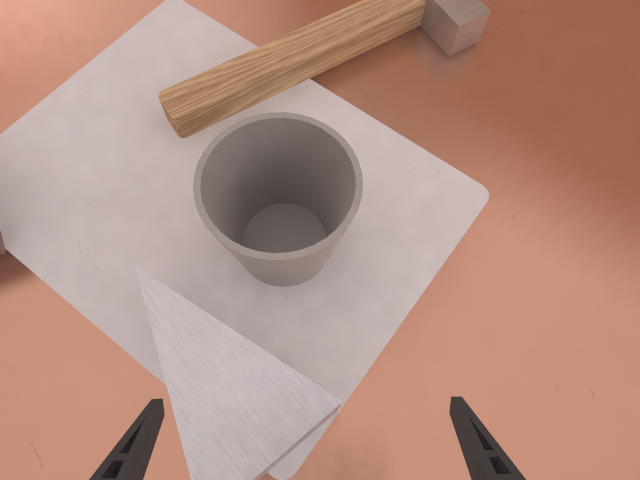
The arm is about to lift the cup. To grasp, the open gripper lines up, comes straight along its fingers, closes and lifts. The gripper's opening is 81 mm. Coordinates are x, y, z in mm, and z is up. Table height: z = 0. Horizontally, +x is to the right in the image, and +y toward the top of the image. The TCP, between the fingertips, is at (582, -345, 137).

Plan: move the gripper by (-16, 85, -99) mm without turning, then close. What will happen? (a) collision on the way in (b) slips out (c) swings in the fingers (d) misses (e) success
b

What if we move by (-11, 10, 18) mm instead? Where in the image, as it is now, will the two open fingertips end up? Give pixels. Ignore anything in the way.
(109, 359) and (422, 357)

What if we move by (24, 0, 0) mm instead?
(250, 407) and (534, 405)

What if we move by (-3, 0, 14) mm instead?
(135, 401) and (451, 398)

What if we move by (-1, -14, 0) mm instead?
(152, 462) and (451, 459)

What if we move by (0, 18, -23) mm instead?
(187, 359) and (427, 357)

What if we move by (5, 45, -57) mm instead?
(223, 308) and (416, 307)

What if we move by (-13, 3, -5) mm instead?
(124, 399) and (401, 397)
